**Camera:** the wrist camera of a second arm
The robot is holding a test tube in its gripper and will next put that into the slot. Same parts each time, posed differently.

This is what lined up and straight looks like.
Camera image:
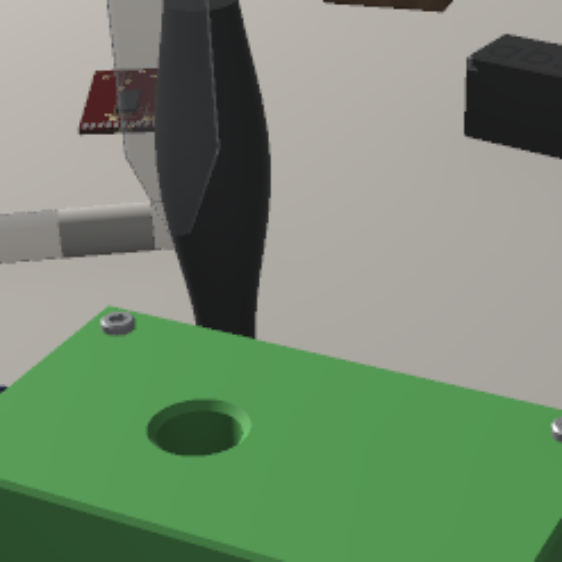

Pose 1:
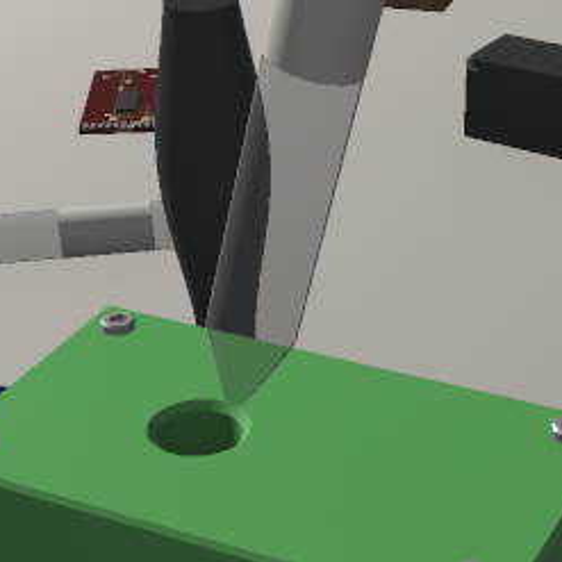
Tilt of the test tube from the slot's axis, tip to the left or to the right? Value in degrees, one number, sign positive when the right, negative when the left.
-15
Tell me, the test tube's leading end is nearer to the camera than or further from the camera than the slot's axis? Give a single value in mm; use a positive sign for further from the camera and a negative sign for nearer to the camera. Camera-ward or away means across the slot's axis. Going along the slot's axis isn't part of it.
-9
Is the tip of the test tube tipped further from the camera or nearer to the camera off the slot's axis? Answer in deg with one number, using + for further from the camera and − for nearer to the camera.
3
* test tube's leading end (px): (235, 398)
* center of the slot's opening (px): (198, 426)
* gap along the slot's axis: 9 mm

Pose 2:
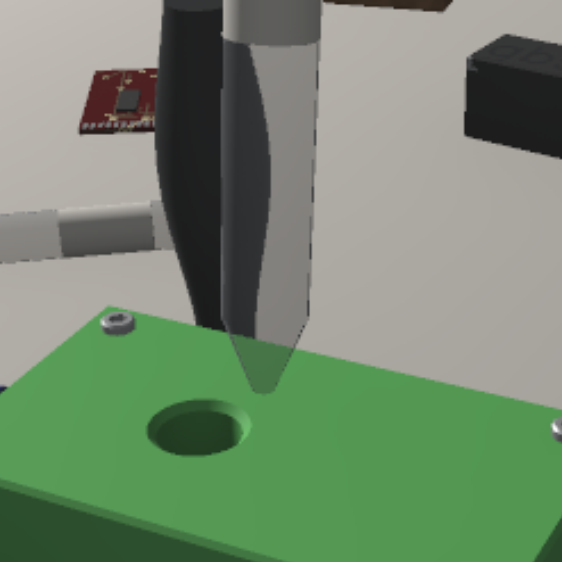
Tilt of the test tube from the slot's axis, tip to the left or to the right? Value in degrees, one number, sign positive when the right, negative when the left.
-5
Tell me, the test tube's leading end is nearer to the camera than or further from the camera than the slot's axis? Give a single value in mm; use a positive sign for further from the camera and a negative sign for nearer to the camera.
-2
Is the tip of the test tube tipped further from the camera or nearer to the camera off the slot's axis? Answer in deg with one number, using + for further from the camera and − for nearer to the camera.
-9
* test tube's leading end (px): (262, 390)
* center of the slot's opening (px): (198, 426)
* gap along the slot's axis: 6 mm

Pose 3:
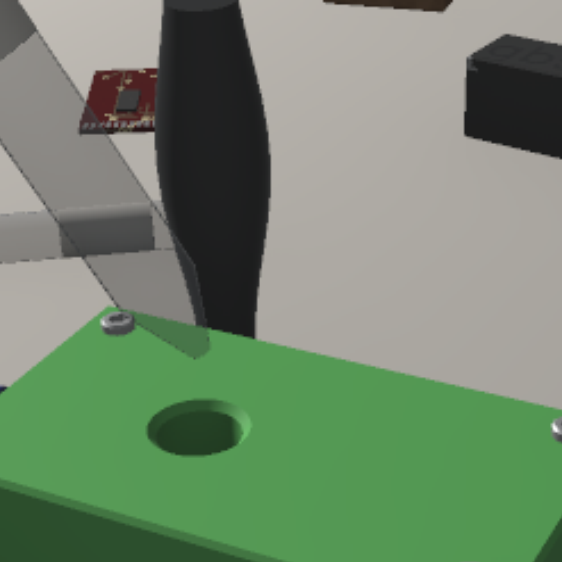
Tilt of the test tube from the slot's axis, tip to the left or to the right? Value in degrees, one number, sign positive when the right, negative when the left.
28
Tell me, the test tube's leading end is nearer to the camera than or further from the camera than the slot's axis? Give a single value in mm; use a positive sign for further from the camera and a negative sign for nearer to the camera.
1
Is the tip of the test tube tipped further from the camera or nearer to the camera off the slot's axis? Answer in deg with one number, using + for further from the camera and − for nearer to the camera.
-8
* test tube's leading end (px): (201, 352)
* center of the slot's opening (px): (198, 426)
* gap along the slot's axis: 10 mm
